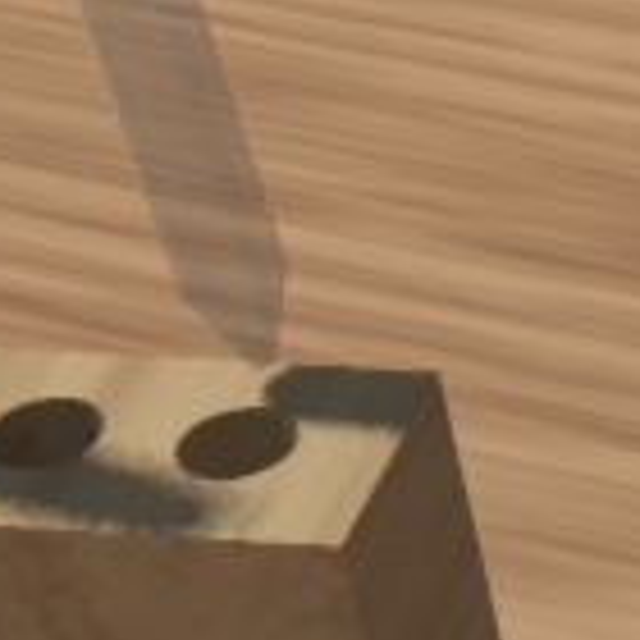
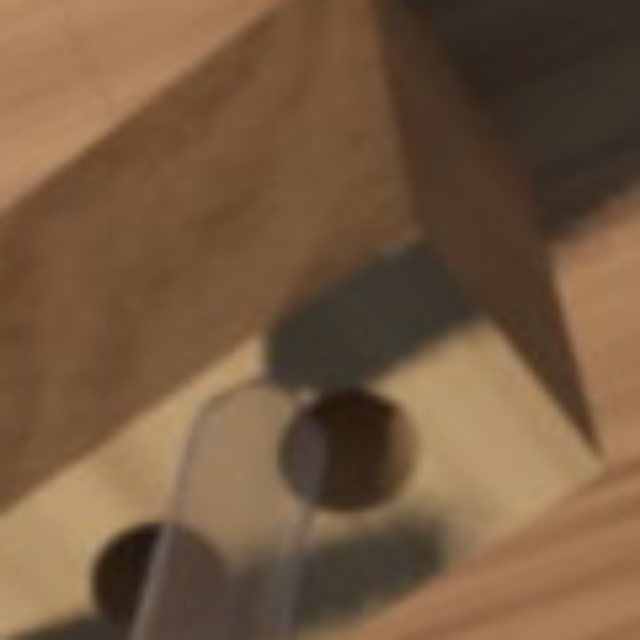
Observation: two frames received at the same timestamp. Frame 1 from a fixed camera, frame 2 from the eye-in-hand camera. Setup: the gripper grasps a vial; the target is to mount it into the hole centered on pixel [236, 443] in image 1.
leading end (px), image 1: (262, 363)
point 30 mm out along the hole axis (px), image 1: (152, 136)
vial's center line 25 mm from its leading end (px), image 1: (170, 94)
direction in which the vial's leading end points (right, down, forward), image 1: [0.17, 0.83, 0.53]
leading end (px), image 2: (270, 386)
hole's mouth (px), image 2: (348, 453)
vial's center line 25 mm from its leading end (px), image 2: (224, 578)
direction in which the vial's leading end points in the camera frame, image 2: [0.16, -0.65, 0.74]
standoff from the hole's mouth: 2 mm
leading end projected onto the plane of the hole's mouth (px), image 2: (269, 372)
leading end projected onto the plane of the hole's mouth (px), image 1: (267, 382)
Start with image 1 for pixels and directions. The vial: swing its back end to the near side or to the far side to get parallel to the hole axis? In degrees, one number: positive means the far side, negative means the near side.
-10
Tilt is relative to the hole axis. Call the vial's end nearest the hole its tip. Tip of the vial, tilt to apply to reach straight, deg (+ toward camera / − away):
-10°
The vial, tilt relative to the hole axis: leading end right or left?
right
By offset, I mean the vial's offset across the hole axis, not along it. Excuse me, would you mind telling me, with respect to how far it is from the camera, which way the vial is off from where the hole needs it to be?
Too far from the camera
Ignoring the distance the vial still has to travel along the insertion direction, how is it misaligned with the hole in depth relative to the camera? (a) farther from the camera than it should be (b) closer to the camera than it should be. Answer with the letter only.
a
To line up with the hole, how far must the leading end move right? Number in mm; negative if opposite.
-4
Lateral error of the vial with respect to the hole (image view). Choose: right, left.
Right
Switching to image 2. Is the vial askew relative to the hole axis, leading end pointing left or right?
right
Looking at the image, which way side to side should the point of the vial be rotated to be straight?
Left
